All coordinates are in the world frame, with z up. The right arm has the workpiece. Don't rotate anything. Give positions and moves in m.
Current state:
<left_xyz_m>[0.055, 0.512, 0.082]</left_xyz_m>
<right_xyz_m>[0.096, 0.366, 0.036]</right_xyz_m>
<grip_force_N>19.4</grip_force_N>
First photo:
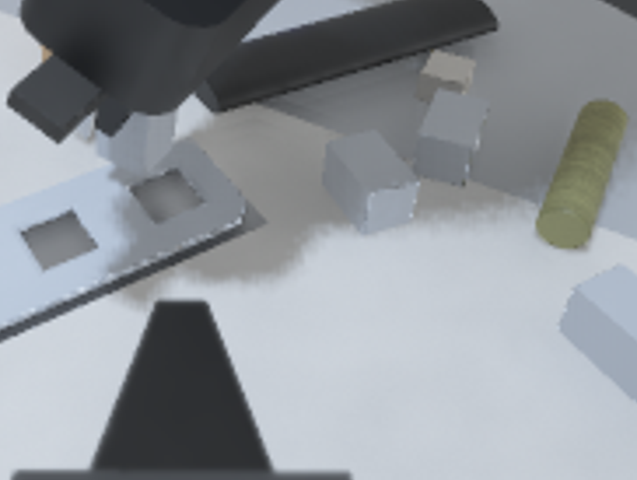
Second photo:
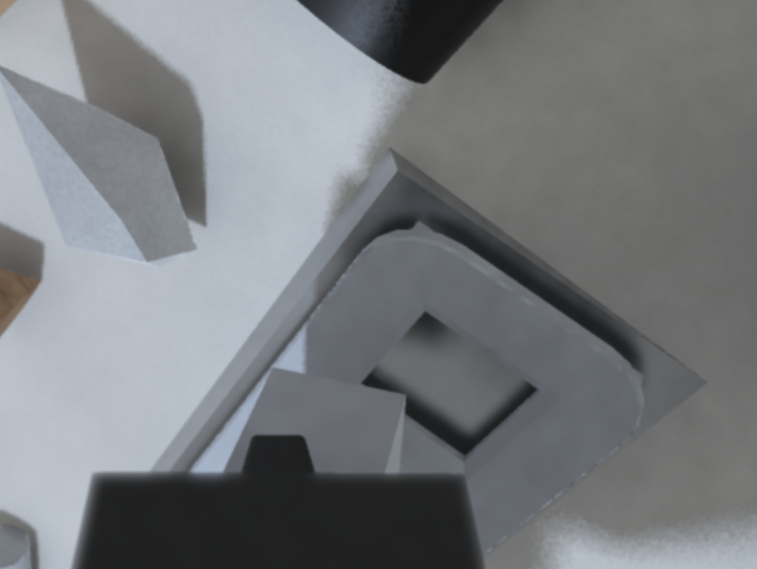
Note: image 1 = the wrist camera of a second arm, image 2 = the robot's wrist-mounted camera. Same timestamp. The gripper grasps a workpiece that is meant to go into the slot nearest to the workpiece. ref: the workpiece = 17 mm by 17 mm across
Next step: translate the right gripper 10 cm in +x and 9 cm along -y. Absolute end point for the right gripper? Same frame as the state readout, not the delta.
[0.196, 0.276, 0.036]
